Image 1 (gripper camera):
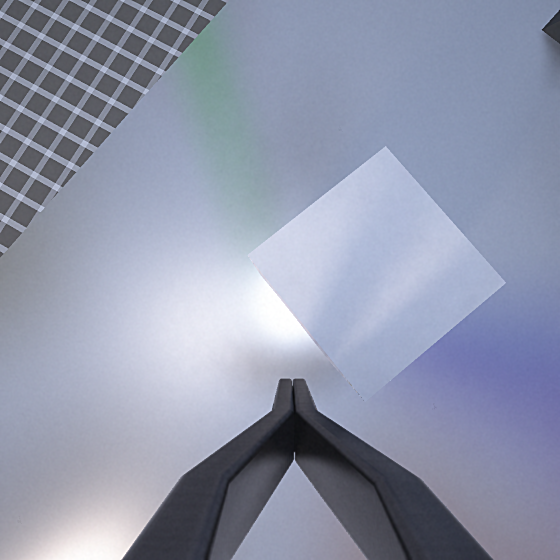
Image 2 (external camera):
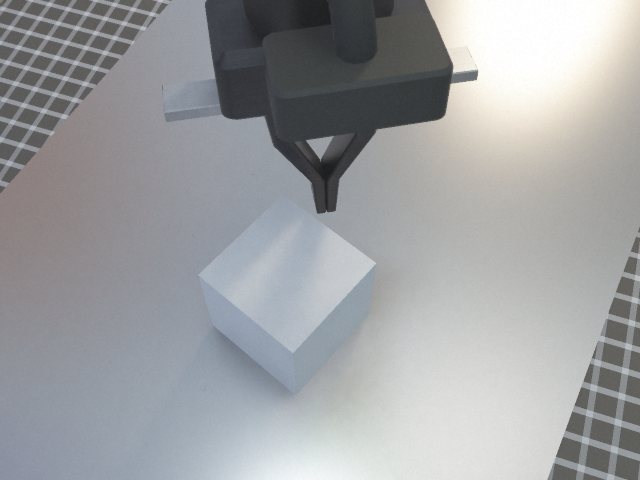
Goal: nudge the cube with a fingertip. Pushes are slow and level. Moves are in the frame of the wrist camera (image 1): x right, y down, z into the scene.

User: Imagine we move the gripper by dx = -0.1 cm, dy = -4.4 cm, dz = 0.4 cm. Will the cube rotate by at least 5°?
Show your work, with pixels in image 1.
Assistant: The push goes from (292, 400) to (289, 280).
In image 1, it goes mostly up.
The center of mass is at (353, 278). Projected to the push's height, it's at (358, 275).
The push's line passes left of the center of mass.
Pushing up, left of the center of mass, turns it clockwise.
Answer: Yes
